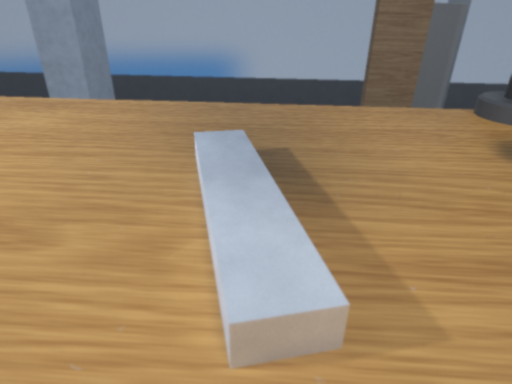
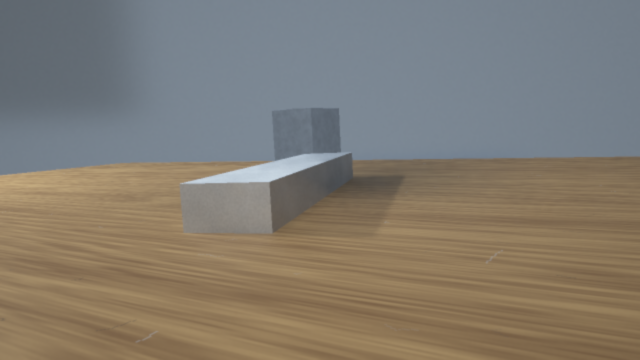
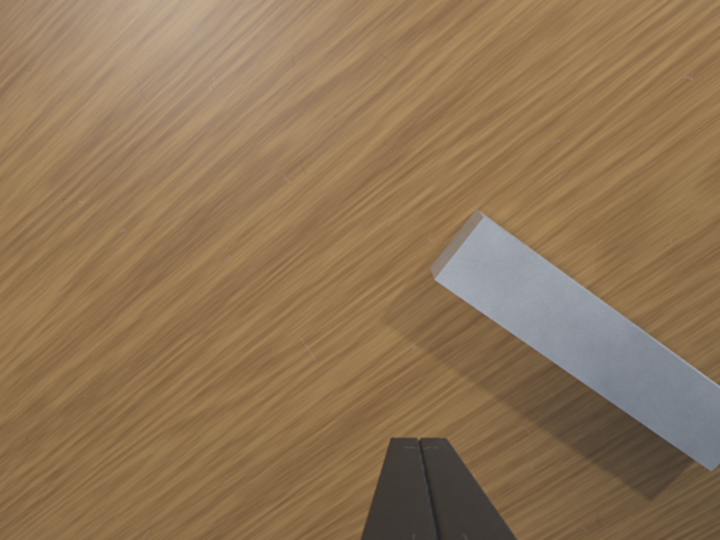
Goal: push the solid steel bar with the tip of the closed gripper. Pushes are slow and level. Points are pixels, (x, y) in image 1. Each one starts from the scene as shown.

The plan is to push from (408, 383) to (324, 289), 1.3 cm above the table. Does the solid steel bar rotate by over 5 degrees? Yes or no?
No

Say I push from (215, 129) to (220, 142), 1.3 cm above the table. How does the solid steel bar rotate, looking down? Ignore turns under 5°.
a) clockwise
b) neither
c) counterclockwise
b

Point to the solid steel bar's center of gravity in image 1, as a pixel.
(239, 198)

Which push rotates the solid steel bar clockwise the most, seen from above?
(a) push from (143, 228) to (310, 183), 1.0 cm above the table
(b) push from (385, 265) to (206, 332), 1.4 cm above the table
(b)
